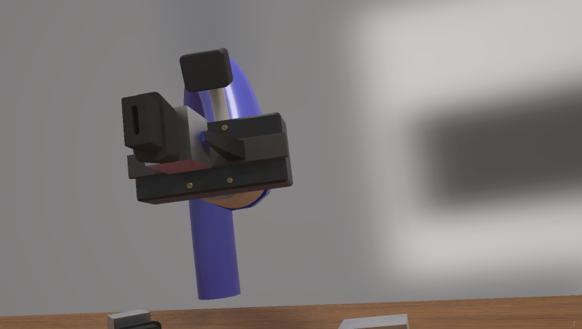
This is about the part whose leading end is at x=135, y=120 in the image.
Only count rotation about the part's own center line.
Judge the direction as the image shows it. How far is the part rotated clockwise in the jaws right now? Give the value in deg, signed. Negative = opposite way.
0
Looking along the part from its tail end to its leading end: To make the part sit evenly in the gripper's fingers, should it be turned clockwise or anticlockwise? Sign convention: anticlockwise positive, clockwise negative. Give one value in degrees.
0
